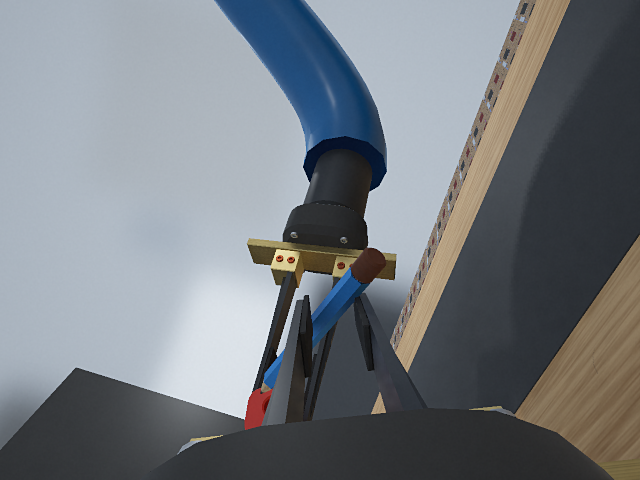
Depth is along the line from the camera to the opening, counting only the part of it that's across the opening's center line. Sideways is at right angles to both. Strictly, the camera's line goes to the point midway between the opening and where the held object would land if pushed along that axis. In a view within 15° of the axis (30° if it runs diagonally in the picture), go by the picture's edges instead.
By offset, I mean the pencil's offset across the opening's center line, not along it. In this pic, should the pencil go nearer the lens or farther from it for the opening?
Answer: Nearer

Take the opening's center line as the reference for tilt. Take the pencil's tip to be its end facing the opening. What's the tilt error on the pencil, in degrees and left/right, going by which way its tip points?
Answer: 30° left

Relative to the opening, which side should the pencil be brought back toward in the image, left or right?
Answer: Right
